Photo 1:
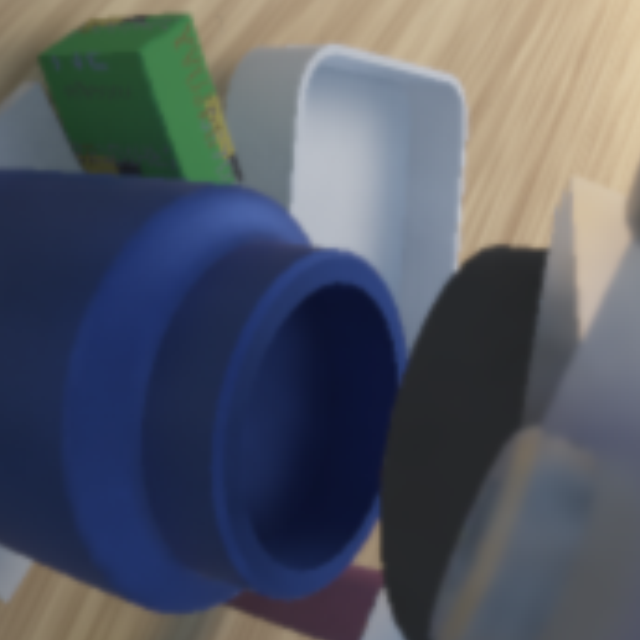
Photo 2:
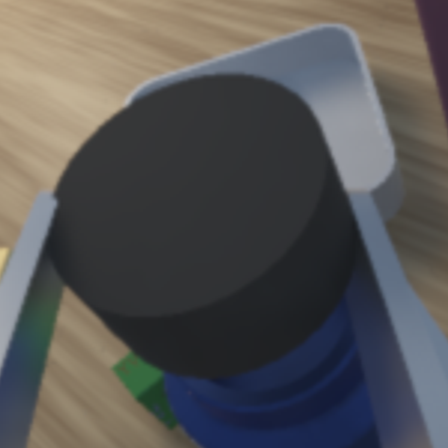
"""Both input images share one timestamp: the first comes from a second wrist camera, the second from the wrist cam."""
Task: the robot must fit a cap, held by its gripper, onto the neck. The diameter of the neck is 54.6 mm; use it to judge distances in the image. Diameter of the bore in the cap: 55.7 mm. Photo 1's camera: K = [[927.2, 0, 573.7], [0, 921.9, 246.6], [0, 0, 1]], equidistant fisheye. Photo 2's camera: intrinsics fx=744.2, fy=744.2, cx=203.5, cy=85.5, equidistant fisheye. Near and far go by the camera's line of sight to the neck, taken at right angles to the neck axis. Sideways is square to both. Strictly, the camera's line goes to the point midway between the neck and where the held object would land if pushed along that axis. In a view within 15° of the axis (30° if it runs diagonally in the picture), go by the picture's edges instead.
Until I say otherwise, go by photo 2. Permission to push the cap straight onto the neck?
Yes. It's lined up and straight, so push it straight on.
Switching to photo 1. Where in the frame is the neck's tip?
(329, 428)
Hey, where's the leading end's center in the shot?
(481, 455)
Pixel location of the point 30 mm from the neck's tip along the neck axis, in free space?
(515, 464)
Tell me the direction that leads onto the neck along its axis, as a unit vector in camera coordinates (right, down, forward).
[-0.95, -0.09, 0.29]
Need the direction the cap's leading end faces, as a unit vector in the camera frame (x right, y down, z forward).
[-0.95, -0.09, 0.29]
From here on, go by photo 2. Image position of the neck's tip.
(261, 308)
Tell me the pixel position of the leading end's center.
(226, 256)
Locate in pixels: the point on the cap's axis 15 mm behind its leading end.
(202, 218)
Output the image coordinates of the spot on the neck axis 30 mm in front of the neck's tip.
(220, 243)
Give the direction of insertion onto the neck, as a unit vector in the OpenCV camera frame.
[0.35, 0.69, 0.63]
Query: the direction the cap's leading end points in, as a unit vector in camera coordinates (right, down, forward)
[0.36, 0.69, 0.63]
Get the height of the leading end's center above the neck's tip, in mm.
24.8 mm
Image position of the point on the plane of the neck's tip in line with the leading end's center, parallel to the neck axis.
(259, 309)
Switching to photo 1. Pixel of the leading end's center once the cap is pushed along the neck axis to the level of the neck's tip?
(329, 425)
